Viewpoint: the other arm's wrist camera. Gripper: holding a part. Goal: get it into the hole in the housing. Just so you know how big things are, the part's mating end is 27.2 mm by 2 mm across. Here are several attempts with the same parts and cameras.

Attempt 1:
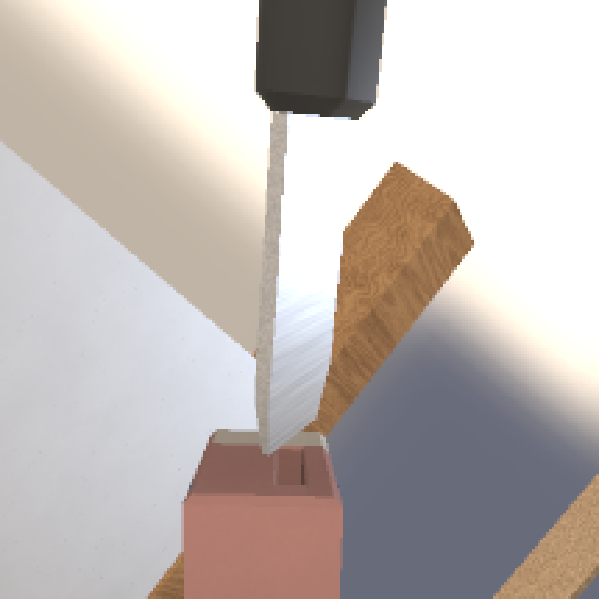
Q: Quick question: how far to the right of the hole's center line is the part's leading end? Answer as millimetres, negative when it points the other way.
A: 0
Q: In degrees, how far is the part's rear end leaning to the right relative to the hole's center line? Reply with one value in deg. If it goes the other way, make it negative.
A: 3
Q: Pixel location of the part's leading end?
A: [290, 435]

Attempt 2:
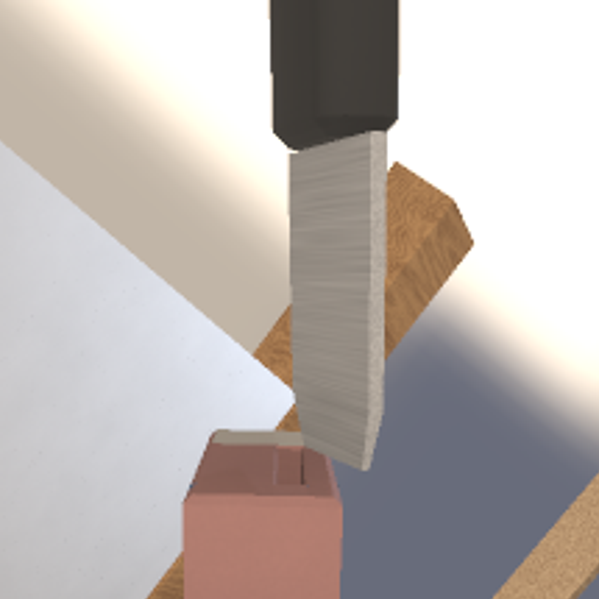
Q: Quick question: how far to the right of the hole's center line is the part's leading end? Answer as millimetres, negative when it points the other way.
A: 6
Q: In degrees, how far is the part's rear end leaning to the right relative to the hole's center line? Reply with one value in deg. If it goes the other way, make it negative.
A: -2
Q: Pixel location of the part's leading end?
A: [334, 457]

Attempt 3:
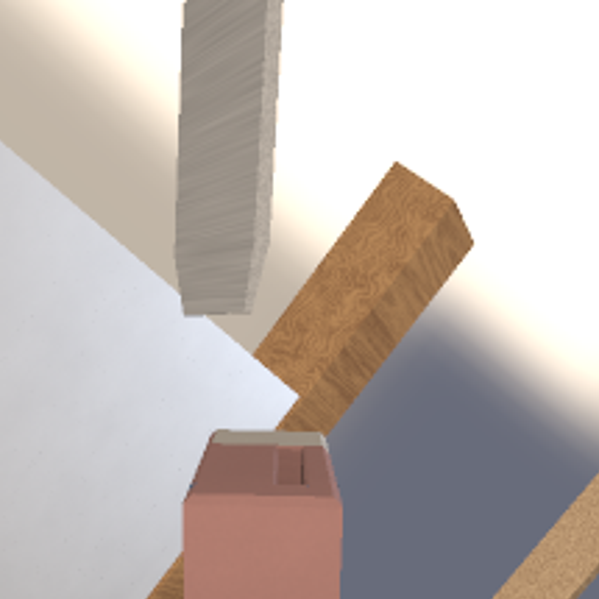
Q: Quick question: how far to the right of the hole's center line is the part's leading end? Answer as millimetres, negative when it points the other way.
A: -11
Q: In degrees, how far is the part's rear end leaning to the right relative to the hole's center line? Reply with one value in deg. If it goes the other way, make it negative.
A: 3
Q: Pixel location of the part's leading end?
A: [215, 314]

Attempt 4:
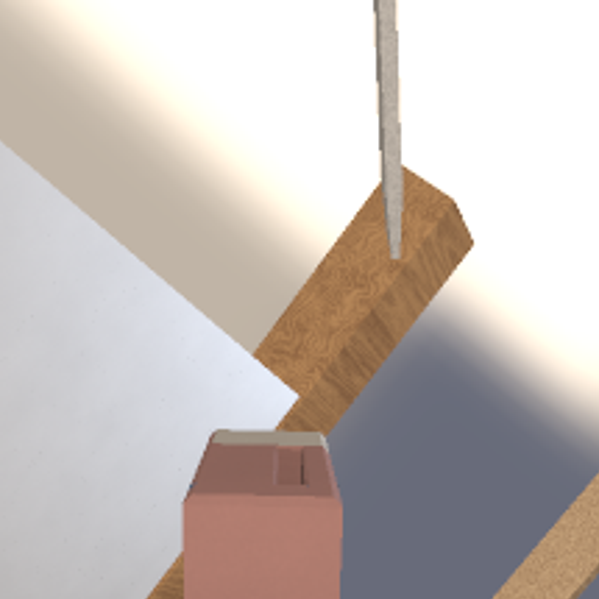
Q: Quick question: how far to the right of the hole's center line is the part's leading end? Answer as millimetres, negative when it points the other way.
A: 13
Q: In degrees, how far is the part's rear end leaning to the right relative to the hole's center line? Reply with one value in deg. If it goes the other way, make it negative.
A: -6
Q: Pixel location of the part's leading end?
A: [392, 246]

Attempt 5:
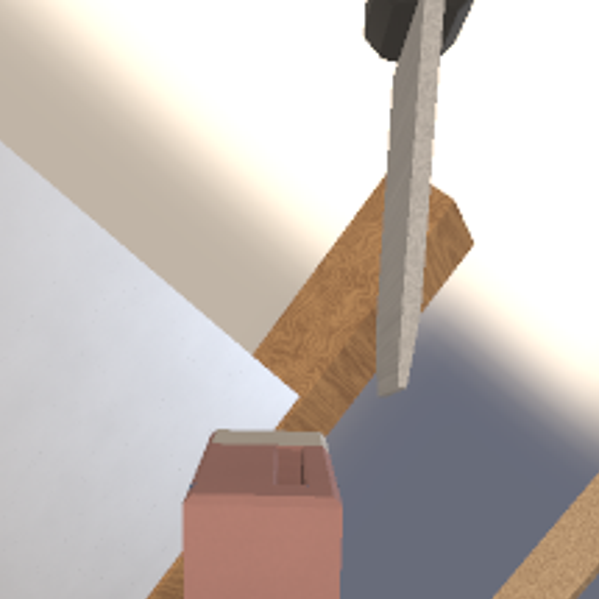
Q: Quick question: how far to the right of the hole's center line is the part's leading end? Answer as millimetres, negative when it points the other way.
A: 13
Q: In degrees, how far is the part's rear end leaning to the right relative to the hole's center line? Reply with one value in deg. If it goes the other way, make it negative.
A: 1
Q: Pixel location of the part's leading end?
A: [390, 393]

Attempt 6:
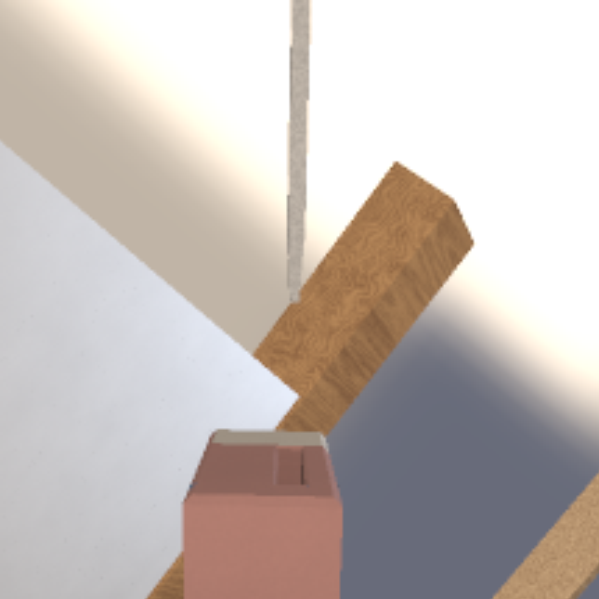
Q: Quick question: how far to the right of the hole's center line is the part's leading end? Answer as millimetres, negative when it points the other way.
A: 0
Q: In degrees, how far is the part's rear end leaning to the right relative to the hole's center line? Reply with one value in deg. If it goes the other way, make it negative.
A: 0
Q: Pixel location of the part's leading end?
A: [293, 299]

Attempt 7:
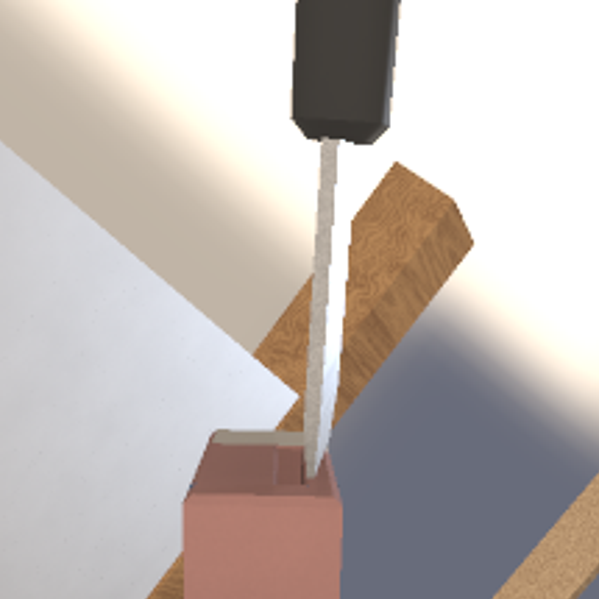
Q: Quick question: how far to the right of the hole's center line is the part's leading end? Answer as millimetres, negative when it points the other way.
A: 4
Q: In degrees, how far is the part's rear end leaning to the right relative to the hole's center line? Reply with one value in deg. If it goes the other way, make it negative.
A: 2
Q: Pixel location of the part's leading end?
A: [318, 457]
